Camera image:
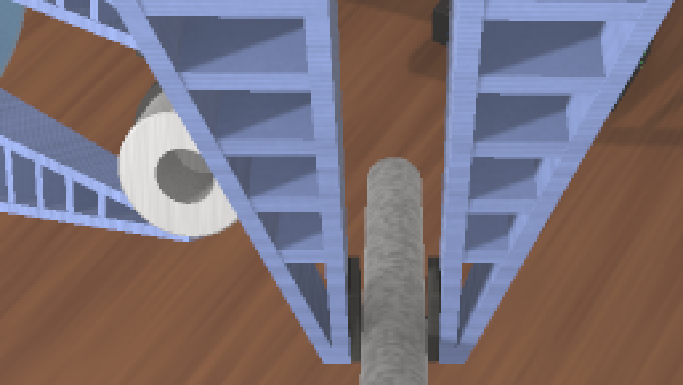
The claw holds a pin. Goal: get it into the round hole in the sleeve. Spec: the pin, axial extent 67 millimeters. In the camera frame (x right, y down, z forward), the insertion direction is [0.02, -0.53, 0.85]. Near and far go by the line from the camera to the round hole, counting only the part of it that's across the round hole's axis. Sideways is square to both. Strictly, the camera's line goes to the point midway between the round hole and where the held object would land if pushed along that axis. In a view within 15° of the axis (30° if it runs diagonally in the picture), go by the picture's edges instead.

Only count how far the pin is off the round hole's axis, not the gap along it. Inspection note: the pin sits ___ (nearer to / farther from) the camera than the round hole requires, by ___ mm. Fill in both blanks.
Nearer to, 16.4 mm
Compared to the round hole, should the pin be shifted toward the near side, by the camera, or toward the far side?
Toward the far side, 16.4 mm.
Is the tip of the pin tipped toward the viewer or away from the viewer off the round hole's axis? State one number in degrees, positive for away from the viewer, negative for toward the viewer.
-6
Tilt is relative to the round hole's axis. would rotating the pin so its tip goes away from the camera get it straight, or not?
yes
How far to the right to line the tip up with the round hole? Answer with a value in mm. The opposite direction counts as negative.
-30.7
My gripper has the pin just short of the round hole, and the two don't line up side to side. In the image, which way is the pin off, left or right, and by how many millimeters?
Right, 30.7 mm
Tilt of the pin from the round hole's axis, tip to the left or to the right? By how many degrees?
left, 6°
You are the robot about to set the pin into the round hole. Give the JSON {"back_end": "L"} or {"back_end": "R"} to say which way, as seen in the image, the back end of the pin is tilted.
{"back_end": "R"}
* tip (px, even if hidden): (393, 177)
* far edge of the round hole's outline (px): (176, 201)
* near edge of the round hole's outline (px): (193, 151)
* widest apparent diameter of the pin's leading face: 39 px
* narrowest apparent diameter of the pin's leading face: 34 px
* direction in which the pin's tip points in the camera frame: [-0.04, -0.64, 0.77]
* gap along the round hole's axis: 7.1 mm
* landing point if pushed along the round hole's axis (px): (396, 160)
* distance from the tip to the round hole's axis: 34.8 mm
